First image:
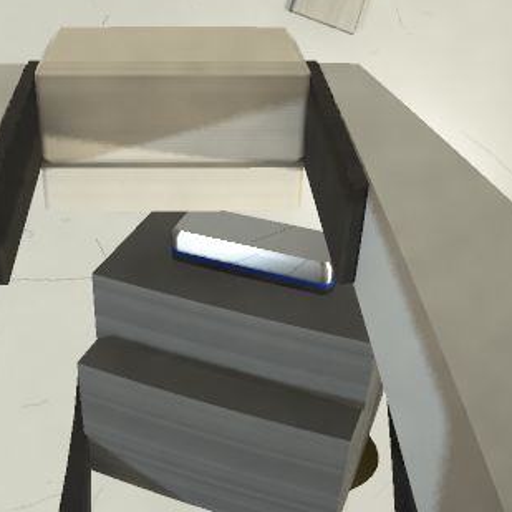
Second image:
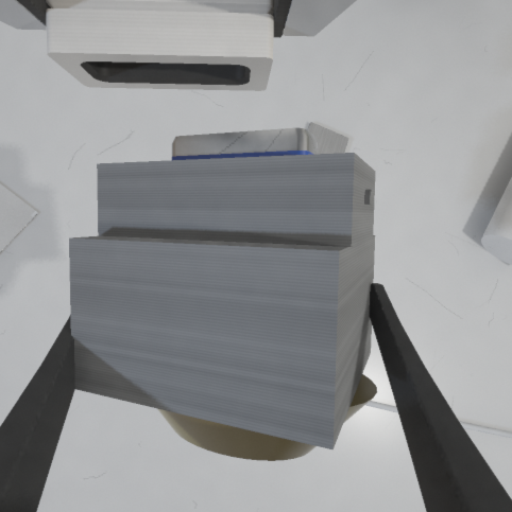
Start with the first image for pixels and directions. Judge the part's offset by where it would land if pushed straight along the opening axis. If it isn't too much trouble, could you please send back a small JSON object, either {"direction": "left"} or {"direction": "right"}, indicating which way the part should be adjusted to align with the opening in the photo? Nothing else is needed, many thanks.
{"direction": "left"}
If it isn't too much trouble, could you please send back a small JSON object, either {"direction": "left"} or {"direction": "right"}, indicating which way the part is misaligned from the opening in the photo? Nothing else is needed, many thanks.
{"direction": "right"}
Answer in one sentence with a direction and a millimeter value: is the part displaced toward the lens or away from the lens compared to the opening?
It is displaced 3.1 mm away from the lens.
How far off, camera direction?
3.1 mm too far from the camera.
